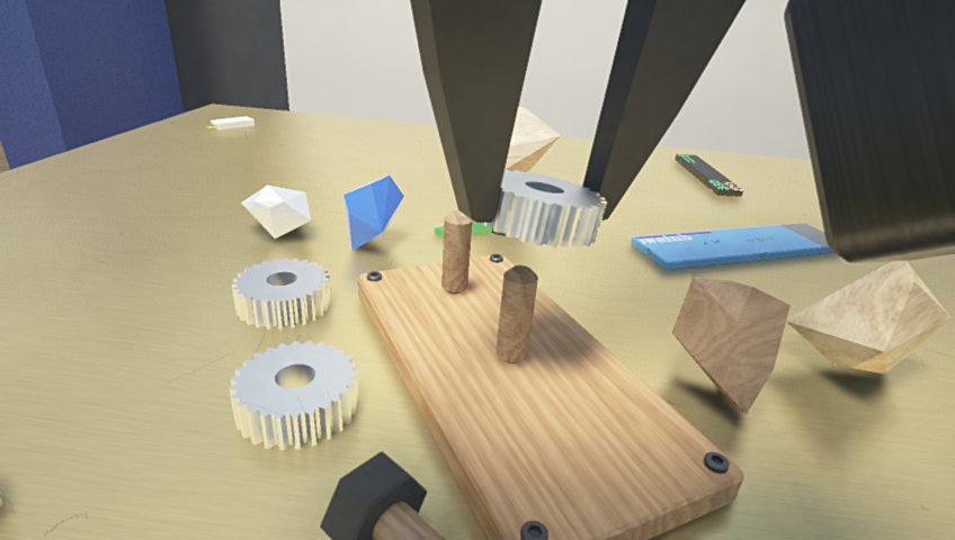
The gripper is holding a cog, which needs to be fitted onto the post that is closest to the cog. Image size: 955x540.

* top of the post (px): [521, 269]
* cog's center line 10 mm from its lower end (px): [544, 188]
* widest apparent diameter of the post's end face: 20 px
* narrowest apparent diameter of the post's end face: 9 px
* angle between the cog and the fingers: 0°
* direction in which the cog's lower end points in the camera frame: [-0.18, 0.91, 0.38]
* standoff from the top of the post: 12.3 mm
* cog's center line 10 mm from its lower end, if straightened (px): [540, 188]
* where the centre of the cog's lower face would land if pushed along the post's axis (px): [530, 266]
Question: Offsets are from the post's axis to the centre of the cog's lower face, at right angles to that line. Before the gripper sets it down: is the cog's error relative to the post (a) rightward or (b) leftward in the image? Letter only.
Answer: a
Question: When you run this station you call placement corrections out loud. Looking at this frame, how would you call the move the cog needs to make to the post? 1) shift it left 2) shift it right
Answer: 1
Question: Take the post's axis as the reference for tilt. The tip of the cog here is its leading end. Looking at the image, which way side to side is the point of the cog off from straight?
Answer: Left
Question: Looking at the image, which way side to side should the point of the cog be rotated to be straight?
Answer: Right
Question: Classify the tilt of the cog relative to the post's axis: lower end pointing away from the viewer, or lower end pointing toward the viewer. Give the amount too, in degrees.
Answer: 5° toward
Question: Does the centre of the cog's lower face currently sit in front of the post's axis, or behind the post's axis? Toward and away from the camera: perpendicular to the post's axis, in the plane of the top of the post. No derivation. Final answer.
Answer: behind
